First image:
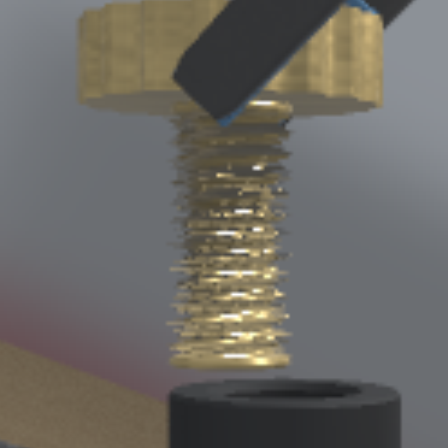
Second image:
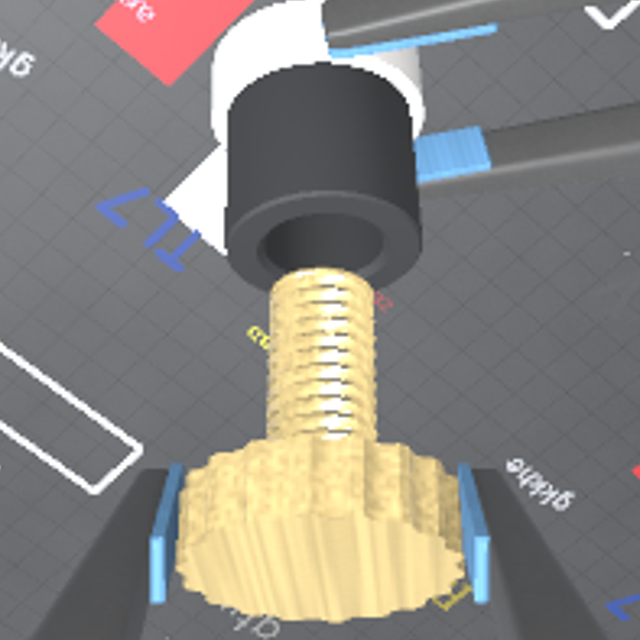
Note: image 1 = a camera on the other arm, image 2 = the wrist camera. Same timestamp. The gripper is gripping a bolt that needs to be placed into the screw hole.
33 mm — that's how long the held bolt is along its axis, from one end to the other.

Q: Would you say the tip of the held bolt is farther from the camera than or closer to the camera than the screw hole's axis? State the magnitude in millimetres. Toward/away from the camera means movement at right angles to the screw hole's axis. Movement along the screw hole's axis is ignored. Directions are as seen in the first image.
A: farther, 0.8 mm
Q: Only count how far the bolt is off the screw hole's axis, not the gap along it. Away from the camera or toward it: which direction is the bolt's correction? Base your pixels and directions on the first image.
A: Toward the camera.
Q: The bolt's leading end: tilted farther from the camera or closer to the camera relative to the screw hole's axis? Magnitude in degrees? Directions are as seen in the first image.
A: closer, 2°
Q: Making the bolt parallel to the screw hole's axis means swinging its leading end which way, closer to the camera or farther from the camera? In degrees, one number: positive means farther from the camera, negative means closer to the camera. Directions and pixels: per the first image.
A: +2
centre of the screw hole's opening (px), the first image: x=284, y=390
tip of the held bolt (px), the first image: x=229, y=366
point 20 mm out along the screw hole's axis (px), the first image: x=285, y=178
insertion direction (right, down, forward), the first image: [0.00, 1.00, 0.03]
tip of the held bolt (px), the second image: x=321, y=293
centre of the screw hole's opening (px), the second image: x=324, y=251
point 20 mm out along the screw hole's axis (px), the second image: x=330, y=412
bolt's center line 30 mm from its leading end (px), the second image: x=321, y=545
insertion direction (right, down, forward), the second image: [-0.04, -0.80, 0.59]
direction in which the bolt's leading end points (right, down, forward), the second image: [-0.01, -0.80, 0.59]
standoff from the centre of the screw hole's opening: 2.2 mm
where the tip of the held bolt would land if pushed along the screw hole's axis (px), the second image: x=321, y=277
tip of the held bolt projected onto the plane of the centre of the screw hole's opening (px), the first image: x=229, y=389
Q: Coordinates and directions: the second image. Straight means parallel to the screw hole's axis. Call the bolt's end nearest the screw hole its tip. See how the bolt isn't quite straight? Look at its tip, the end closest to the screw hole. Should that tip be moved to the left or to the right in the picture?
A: Left
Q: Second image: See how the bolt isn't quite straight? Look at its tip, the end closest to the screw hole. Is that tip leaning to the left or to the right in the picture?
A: Right
